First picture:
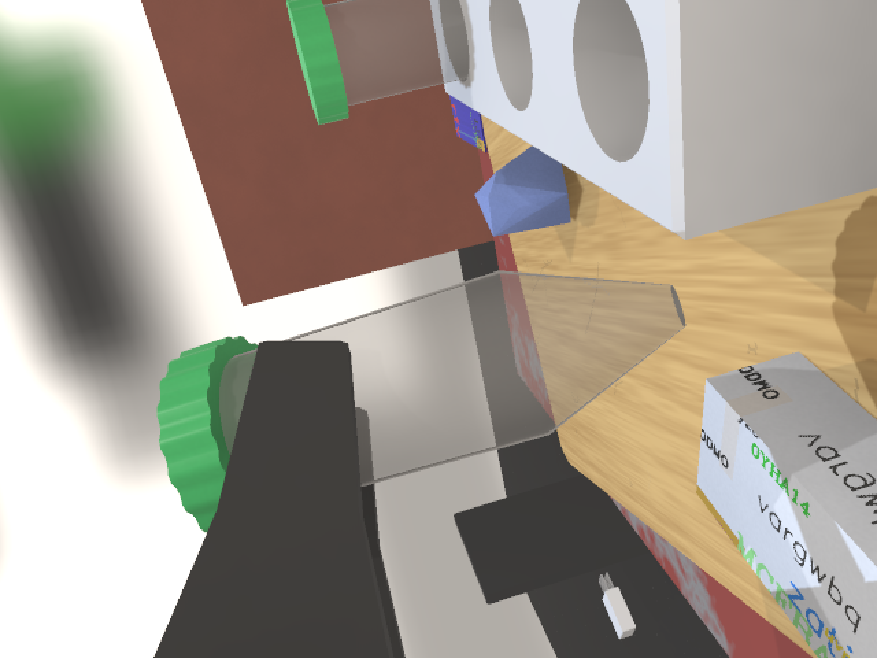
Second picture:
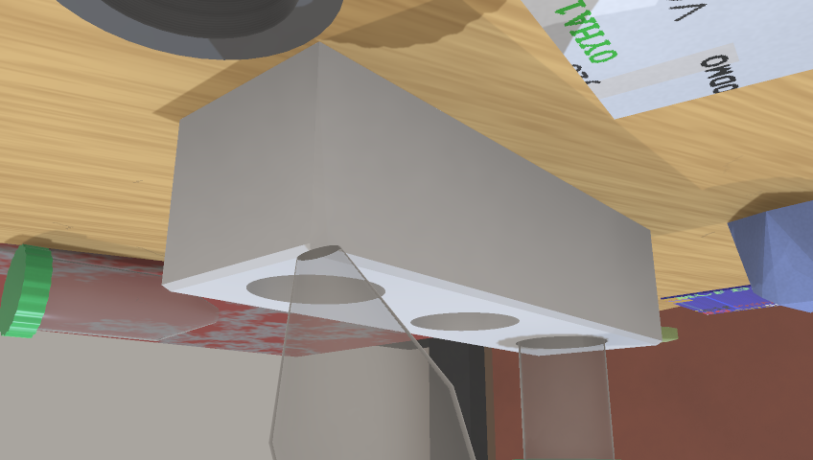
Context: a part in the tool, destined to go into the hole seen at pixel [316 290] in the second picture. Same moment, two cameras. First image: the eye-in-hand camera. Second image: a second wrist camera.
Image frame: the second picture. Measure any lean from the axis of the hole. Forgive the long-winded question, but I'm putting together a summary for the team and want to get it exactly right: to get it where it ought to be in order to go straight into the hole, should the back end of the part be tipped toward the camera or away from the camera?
Toward
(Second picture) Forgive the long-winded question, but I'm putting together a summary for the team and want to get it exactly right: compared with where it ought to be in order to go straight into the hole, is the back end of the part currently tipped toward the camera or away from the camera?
Away
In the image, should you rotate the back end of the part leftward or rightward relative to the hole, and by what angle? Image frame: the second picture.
Leftward, 17°
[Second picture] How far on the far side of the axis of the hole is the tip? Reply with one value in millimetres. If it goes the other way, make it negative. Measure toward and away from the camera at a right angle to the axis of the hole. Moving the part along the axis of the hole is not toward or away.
-36.4
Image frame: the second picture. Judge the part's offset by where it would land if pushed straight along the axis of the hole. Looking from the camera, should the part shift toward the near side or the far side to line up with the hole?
Far side
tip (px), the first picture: (678, 305)
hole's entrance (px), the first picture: (607, 75)
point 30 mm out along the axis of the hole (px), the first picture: (414, 121)
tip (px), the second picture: (318, 252)
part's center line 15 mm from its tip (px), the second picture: (348, 360)
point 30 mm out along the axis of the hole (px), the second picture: (309, 458)
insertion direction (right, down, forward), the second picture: [0.00, -0.96, 0.29]
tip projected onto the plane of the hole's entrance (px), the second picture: (319, 234)
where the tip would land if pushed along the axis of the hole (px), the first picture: (695, 301)
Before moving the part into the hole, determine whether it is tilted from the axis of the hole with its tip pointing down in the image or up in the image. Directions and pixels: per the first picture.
up
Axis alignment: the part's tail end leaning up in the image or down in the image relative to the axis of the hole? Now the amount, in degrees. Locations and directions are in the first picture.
4° down
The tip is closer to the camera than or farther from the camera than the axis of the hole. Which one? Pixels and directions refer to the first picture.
closer
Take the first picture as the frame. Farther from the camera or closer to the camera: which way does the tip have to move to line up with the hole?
farther
